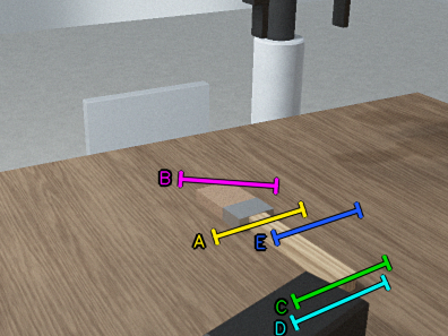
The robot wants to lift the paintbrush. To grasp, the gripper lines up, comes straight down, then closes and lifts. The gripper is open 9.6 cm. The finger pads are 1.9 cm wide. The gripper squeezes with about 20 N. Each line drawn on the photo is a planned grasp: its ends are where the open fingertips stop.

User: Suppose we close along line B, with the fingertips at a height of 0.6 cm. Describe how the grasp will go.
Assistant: It slips out as the fingers close.
